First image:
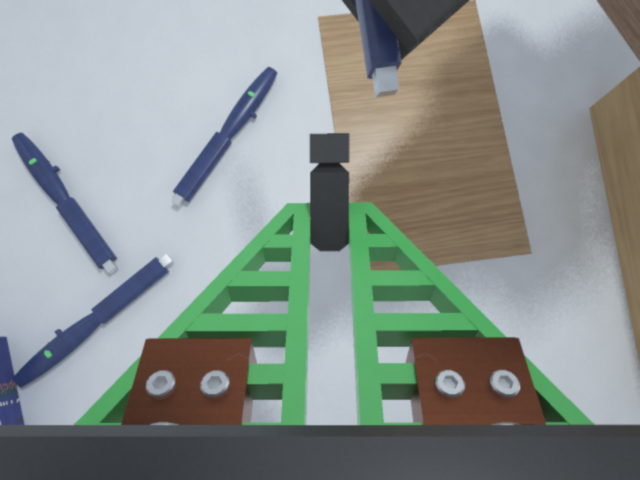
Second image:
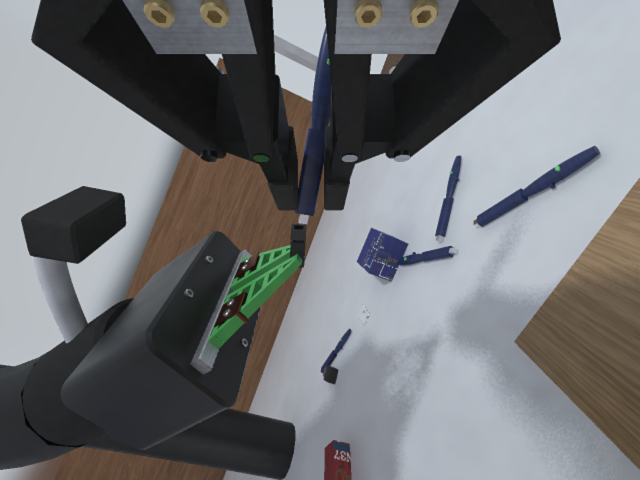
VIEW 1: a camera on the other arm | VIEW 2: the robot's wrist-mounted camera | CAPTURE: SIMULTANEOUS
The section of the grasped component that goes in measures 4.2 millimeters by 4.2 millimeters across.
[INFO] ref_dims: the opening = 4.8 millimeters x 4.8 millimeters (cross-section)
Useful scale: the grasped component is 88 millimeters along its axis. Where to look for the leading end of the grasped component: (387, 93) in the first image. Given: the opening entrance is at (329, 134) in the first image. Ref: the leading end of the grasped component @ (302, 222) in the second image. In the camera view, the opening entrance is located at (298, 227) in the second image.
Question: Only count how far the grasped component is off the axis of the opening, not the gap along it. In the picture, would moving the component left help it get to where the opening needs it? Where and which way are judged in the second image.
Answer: Yes
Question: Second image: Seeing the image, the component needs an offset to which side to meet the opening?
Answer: The left
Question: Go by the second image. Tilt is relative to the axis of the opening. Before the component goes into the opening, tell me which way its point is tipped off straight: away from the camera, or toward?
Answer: Toward
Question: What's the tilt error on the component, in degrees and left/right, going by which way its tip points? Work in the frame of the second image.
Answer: 7° left
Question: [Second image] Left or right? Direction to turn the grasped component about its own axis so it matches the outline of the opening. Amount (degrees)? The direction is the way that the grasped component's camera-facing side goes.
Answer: Unclear from this view: probably between 15° left and 15° right. A closer look or another angle would help.
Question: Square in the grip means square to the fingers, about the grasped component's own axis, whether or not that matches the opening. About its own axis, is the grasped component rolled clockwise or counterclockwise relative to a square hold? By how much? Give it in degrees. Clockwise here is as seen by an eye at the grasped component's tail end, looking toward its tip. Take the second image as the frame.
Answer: Can't tell exactly from this view: probably between 15° clockwise and 14° counterclockwise. I'd look again from closer, or from another side.
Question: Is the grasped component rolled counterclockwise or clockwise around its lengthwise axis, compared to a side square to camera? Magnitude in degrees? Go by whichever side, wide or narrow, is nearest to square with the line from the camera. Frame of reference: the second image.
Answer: Hard to tell from this view: somewhere between 36° clockwise and 17° counterclockwise. I'd look again from closer, or from another side.
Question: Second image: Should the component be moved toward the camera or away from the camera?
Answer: away from the camera
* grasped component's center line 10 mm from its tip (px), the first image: (379, 45)
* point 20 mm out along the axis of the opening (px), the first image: (328, 32)
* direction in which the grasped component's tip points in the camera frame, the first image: [0.15, 0.99, 0.03]
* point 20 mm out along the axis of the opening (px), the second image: (300, 191)
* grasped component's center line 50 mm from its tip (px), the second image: (321, 112)
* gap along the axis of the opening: 8.4 mm
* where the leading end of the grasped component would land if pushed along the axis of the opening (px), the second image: (301, 238)
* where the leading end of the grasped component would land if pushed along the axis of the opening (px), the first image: (386, 134)
